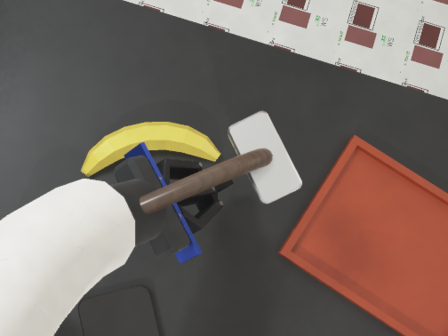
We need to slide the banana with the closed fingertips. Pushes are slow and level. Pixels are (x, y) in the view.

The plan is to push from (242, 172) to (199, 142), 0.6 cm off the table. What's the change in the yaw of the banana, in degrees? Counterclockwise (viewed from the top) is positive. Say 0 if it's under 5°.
15
